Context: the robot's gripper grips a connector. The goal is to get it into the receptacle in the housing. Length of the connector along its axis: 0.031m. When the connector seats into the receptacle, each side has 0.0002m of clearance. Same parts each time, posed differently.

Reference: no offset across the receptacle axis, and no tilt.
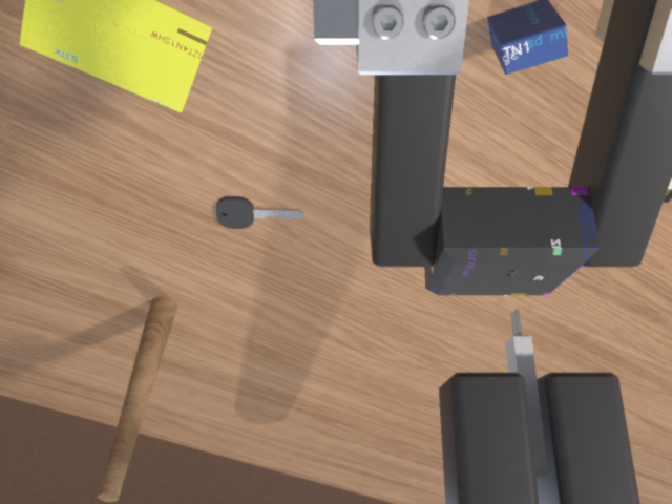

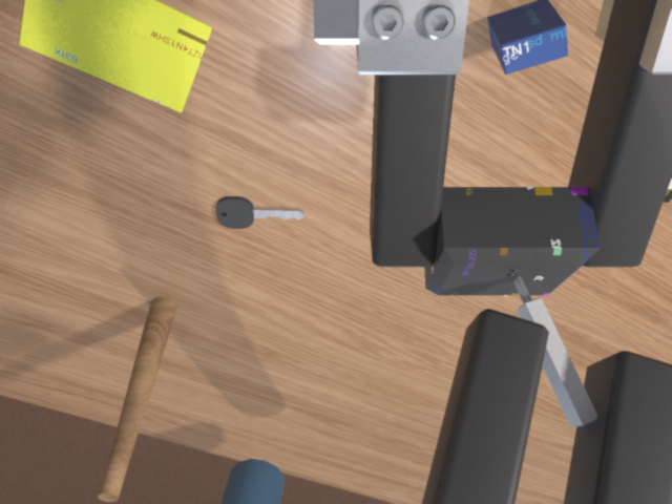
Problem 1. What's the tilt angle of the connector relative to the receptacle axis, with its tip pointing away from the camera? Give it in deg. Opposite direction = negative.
-6

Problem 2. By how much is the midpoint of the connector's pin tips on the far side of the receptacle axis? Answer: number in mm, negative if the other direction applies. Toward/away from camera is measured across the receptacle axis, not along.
3

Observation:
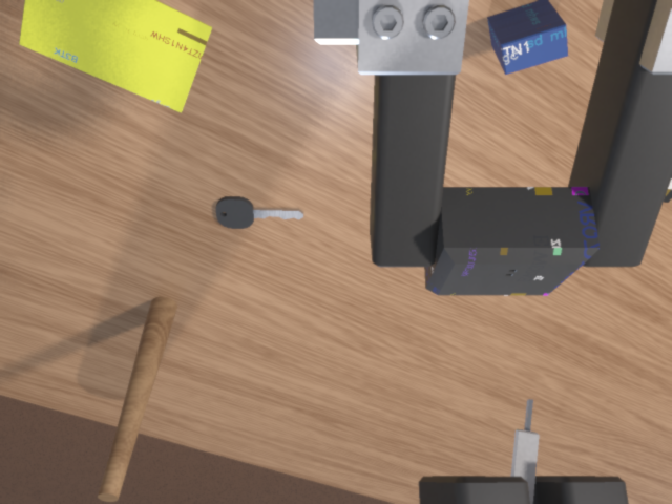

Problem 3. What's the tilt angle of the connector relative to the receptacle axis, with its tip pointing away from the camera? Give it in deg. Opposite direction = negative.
-5

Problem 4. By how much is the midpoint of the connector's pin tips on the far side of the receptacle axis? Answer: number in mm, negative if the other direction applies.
-3

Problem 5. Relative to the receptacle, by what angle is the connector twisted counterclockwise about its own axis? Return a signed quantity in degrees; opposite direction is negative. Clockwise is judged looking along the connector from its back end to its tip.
11

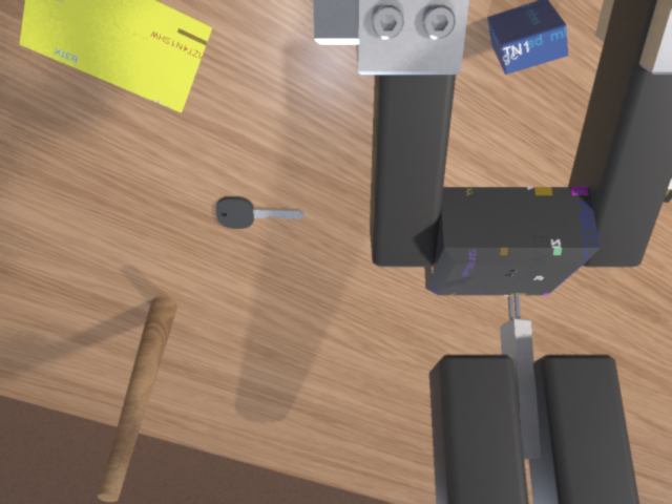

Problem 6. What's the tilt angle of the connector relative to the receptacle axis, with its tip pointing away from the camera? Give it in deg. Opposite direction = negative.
1

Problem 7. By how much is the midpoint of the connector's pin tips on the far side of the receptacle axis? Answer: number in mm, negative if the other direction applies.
-1

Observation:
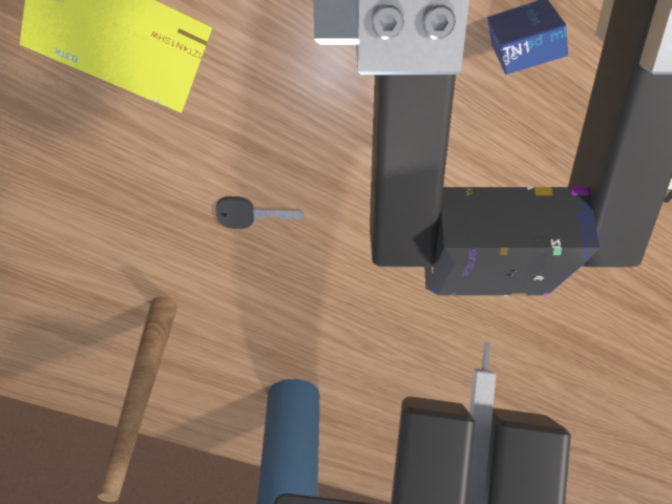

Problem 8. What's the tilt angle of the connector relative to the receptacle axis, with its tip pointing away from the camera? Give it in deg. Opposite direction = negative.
-13
